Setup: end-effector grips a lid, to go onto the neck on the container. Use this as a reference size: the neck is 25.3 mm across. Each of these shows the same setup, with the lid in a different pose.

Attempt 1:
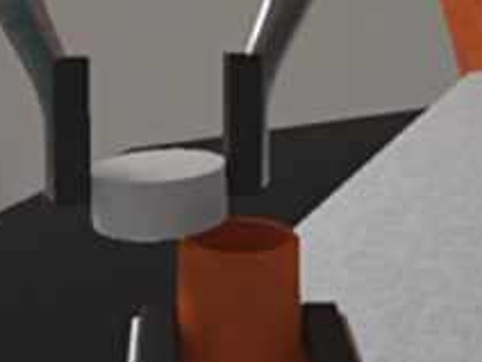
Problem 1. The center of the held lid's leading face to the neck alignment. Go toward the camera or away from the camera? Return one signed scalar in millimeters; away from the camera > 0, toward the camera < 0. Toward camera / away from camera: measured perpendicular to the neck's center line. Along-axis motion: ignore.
-10

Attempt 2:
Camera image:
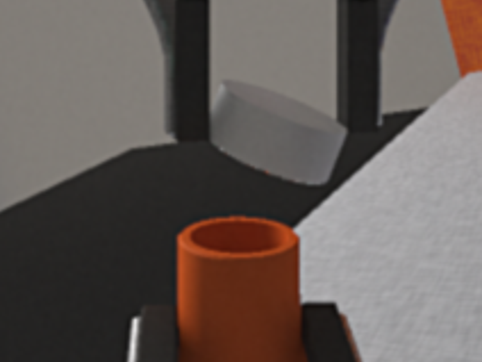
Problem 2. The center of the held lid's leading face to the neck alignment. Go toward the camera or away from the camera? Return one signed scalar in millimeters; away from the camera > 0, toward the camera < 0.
-14

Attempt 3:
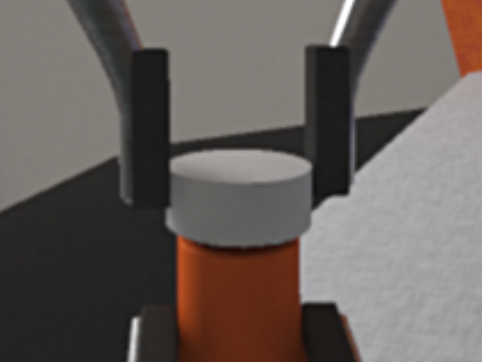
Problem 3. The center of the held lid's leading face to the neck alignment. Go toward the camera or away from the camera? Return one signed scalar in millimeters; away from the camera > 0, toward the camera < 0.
0

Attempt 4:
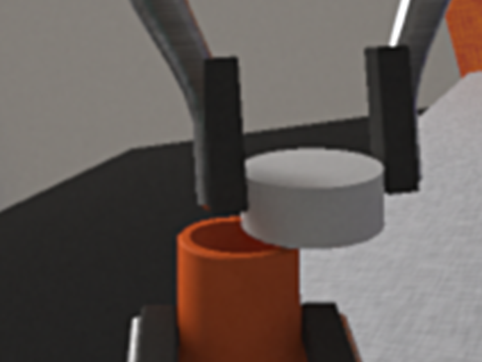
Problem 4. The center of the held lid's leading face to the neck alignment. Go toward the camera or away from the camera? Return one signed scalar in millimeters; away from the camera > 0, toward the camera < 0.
-4
